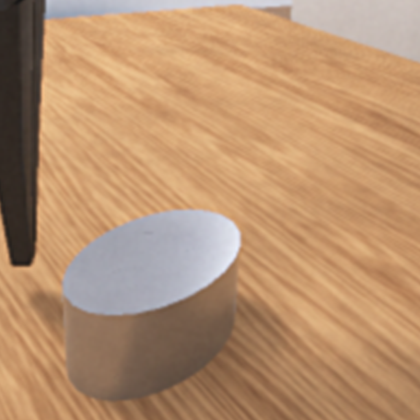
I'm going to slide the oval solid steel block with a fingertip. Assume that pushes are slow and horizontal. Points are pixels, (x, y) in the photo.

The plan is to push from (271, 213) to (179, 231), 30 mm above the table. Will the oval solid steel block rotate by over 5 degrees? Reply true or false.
true
